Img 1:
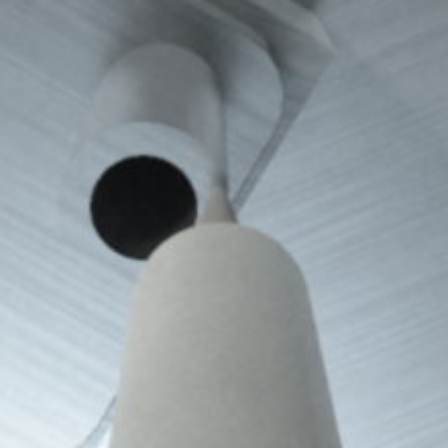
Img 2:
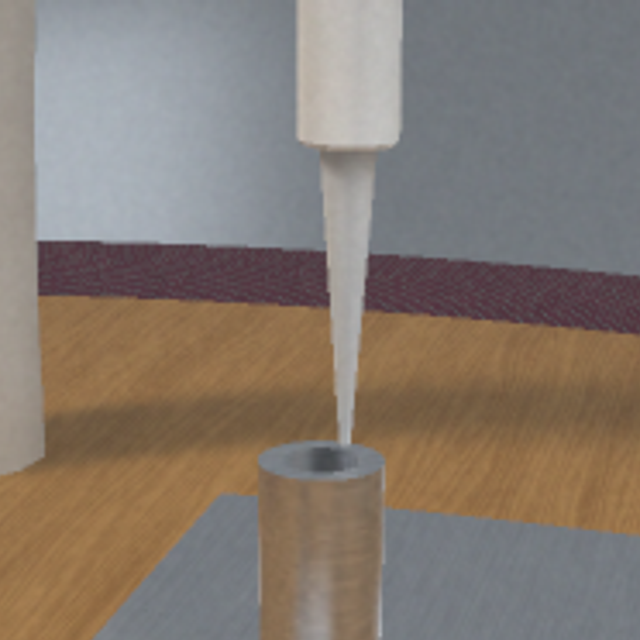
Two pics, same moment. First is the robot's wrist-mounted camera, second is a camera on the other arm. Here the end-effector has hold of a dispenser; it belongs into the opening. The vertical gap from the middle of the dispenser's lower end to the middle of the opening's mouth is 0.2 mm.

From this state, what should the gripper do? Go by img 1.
Shift the dispenser 8.5 mm left and 1.7 mm toward the bottom of the picture. Then guide it straight in.
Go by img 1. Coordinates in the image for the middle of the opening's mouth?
(143, 208)
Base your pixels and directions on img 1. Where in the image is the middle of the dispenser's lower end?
(218, 193)
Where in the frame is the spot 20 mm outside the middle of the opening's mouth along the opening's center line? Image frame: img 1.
(137, 248)
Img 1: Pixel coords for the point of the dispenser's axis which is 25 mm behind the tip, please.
(219, 243)
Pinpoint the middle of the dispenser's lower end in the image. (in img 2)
(345, 444)
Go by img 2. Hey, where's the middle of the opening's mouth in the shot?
(321, 460)
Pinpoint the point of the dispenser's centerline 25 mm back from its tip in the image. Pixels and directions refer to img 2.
(346, 293)
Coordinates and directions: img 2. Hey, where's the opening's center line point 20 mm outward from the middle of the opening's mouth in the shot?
(322, 337)
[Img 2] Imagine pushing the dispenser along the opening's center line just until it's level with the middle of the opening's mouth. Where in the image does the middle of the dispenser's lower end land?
(345, 444)
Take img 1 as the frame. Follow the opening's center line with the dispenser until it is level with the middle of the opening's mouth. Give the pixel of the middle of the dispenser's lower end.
(218, 193)
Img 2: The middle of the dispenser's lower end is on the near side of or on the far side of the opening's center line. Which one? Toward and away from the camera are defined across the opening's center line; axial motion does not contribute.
far side
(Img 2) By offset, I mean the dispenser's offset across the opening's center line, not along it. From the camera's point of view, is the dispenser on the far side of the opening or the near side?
The far side
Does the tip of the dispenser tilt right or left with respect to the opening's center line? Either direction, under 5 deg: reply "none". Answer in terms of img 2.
none
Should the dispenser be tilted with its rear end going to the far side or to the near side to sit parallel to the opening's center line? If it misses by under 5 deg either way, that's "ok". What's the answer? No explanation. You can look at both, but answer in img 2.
ok
